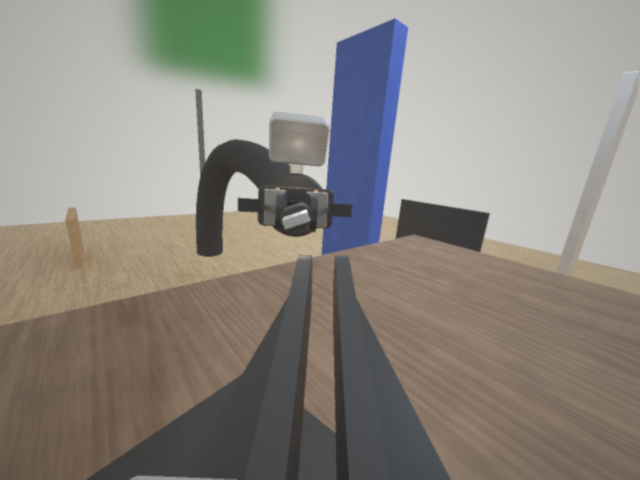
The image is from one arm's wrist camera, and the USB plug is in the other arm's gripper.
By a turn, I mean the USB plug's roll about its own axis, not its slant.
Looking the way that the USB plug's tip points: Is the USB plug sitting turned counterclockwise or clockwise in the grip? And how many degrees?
21.4 deg clockwise
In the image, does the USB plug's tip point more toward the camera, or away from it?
Toward
